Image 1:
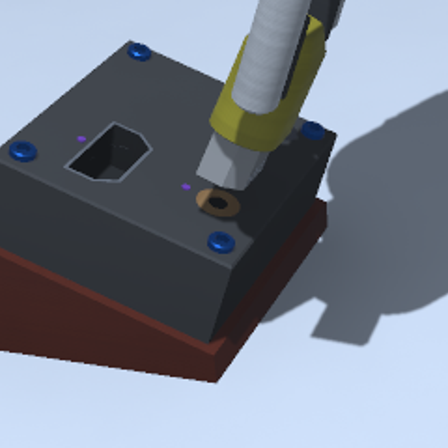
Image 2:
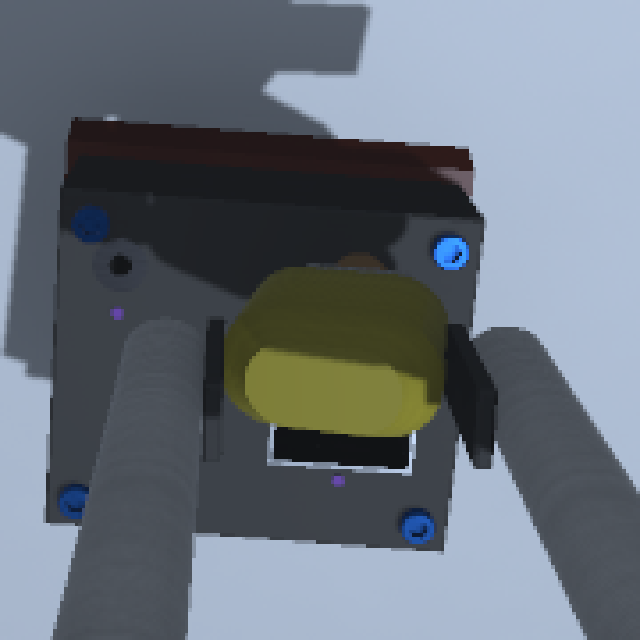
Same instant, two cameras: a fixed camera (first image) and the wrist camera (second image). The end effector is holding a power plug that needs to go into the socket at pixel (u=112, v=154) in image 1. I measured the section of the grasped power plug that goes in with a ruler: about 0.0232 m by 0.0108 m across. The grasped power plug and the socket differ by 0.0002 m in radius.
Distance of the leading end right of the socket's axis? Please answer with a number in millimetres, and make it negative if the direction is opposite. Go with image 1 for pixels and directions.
27.2
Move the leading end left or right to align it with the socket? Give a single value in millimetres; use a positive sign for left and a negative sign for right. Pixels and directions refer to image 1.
27.2
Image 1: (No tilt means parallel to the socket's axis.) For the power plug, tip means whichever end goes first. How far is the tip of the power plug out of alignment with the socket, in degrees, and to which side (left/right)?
7 degrees, left
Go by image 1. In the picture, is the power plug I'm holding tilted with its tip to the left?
Yes
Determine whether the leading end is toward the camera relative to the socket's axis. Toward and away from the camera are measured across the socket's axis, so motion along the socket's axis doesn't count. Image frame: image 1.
Yes
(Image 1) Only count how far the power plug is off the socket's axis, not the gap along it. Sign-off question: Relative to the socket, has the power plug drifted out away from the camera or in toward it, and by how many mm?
In toward the camera, 6.9 mm
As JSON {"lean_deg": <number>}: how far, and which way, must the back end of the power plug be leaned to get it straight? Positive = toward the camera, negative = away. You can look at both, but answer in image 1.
{"lean_deg": 11}
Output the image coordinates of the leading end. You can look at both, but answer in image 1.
(231, 170)
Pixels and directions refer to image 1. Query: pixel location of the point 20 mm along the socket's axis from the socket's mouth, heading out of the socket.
(130, 84)
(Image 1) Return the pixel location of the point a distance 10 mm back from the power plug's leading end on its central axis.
(247, 133)
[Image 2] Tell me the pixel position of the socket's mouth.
(342, 435)
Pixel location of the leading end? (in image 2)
(357, 300)
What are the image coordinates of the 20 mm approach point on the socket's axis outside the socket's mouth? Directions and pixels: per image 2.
(354, 497)
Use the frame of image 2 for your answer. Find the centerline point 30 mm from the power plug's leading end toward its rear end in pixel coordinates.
(331, 364)
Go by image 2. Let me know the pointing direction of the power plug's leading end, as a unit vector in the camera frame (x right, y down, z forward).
[0.22, -0.12, 0.97]
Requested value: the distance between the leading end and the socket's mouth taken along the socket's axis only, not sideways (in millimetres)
9.0 mm
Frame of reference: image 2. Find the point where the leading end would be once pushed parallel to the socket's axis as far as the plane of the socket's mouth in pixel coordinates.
(351, 280)
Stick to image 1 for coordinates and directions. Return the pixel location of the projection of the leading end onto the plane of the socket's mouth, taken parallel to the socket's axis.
(221, 201)
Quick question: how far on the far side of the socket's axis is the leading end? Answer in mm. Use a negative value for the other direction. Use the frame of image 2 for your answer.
-27.2
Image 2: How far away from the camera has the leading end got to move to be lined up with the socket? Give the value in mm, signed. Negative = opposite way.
27.2
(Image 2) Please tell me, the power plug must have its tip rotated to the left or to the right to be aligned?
To the left.
